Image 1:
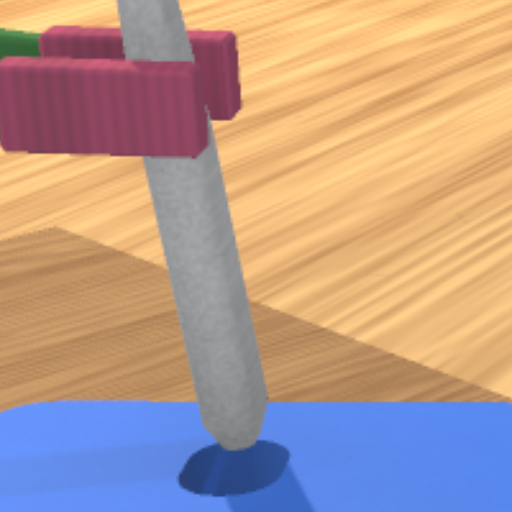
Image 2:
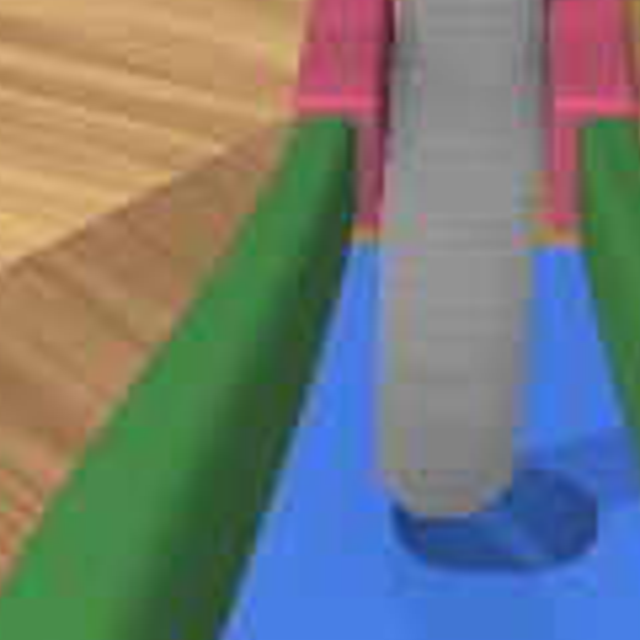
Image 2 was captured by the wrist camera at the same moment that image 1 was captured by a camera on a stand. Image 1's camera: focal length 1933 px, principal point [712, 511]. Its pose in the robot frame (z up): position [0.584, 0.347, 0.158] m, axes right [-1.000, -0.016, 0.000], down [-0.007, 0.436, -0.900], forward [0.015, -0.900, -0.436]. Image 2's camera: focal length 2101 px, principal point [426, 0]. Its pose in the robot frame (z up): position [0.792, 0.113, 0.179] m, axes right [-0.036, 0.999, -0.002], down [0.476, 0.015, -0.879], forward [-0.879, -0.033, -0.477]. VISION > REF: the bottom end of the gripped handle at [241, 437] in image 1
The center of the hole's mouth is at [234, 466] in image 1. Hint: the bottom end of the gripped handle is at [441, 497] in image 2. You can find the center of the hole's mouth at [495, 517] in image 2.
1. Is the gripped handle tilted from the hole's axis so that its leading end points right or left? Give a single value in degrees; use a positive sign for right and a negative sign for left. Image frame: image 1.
5
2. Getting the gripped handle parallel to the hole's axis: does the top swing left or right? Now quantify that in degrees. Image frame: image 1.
Right, 5°
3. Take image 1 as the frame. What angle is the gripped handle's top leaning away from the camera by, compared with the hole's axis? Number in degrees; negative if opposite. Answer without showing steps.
-1
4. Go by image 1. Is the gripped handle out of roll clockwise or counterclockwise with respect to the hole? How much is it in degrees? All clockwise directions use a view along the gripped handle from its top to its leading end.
0°
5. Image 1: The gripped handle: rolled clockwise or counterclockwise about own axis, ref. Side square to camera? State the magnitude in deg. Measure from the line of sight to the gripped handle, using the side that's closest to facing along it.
Clockwise, 17°
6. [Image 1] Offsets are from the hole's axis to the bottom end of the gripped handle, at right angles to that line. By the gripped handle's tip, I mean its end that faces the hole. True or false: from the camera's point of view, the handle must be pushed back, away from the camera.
False
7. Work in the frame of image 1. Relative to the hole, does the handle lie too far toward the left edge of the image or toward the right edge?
It lies too far toward the right edge.
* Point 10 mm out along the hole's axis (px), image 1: [226, 397]
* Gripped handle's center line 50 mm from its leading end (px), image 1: [162, 72]
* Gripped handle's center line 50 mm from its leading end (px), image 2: [471, 22]
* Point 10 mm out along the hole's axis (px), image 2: [497, 428]
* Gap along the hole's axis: 2.1 mm
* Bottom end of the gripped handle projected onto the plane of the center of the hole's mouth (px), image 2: [441, 516]
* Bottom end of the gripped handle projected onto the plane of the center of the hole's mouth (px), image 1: [243, 452]
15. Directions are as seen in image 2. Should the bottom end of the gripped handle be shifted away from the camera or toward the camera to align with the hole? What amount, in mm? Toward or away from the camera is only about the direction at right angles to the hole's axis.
Toward, 0.1 mm
